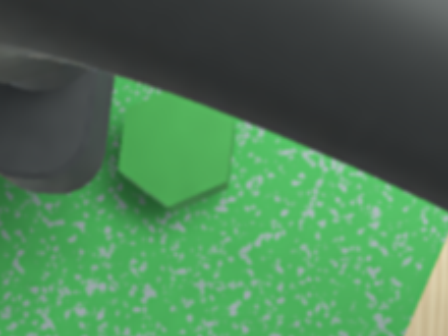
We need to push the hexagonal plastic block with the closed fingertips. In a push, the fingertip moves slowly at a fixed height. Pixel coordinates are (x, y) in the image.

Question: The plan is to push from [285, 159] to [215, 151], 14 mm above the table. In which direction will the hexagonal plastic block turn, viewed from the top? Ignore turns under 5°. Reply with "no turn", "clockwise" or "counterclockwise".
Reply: no turn
